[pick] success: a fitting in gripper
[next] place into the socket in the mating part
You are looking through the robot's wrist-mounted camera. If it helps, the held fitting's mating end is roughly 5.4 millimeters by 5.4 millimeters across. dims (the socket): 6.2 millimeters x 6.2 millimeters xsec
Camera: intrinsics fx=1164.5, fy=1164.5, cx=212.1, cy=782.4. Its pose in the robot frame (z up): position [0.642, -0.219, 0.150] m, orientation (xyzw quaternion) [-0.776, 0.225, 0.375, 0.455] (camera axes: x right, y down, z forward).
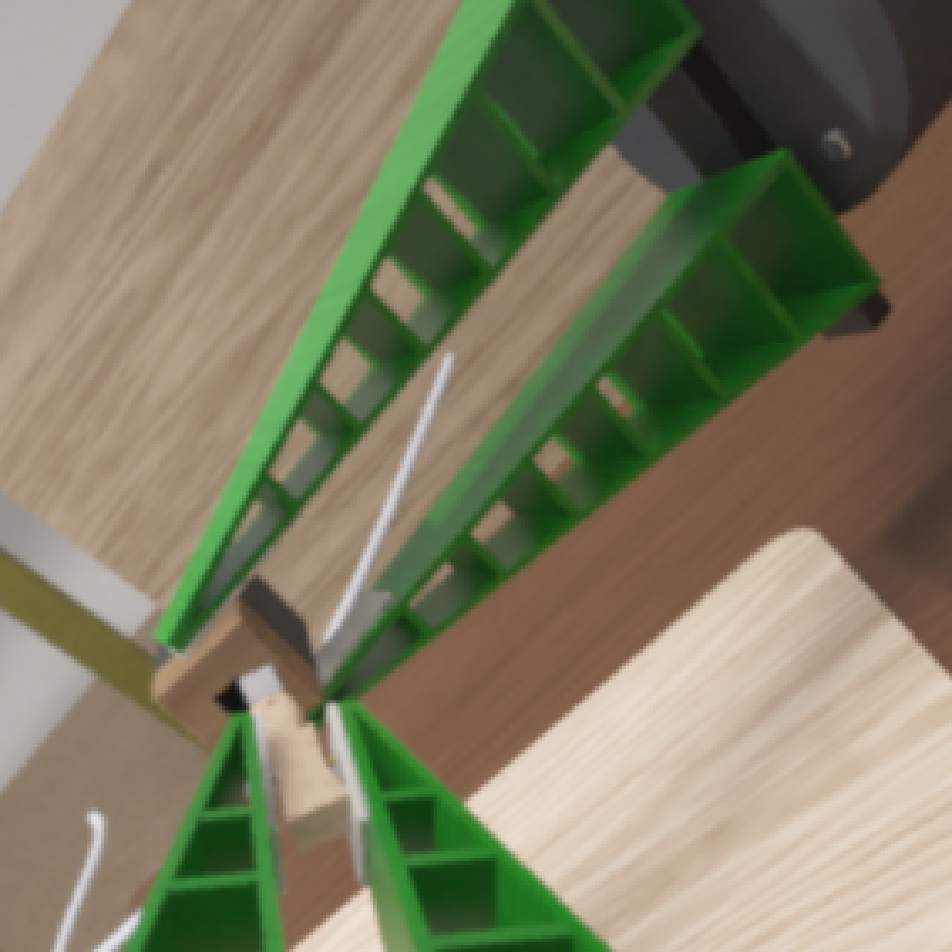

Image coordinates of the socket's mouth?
(238, 699)
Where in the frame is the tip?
(261, 686)
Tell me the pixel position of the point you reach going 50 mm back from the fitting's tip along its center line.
(324, 822)
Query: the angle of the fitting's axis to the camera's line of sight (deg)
21 degrees
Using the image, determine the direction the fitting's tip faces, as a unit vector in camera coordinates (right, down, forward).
[-0.11, -0.40, 0.91]
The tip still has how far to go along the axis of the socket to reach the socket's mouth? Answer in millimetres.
1 mm
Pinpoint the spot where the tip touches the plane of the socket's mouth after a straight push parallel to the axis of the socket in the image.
(260, 683)
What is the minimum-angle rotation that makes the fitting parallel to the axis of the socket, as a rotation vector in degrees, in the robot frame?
[-1, 0, -7]
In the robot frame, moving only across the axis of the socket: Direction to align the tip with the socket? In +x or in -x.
-x
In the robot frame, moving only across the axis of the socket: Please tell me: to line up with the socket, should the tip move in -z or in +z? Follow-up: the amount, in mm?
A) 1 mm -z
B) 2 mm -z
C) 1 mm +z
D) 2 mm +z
C
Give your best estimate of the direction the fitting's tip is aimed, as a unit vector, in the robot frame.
[-0.13, 0.99, 0.03]
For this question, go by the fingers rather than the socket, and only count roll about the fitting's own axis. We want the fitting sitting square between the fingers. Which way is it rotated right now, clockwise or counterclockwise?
Right now it's rotated counterclockwise, by 18°.
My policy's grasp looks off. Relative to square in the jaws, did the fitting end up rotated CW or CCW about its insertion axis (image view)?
CCW
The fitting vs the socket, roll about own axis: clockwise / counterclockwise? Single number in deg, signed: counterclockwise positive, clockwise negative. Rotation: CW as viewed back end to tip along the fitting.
-21
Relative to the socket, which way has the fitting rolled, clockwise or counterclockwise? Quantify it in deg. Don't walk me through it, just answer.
clockwise, 21 degrees
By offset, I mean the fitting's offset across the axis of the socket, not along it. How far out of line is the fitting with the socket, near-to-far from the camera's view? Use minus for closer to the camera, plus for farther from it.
-2 mm
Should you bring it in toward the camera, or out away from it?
Out away from it
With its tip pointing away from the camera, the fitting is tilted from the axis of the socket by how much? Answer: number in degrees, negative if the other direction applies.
4
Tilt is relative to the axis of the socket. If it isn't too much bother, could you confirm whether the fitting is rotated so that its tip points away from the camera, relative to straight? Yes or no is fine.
Yes
